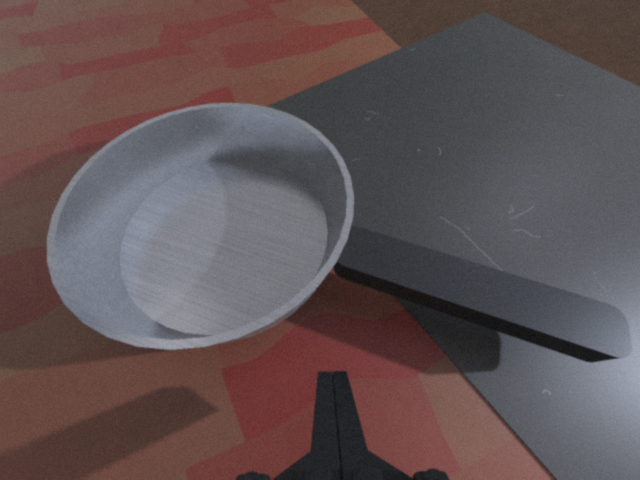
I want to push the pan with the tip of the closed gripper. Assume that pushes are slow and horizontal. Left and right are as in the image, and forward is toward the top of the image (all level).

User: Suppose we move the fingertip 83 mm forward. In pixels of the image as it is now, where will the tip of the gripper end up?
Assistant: (328, 204)

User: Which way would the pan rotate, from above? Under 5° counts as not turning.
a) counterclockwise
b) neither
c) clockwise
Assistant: a

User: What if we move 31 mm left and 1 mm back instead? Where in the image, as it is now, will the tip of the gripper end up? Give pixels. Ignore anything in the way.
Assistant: (248, 389)

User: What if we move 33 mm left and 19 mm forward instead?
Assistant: (248, 334)

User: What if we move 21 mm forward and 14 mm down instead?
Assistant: (330, 335)

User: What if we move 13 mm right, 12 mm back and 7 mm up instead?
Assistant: (372, 427)

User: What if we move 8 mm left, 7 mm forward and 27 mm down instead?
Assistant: (312, 372)

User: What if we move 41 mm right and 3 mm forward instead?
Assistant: (441, 376)
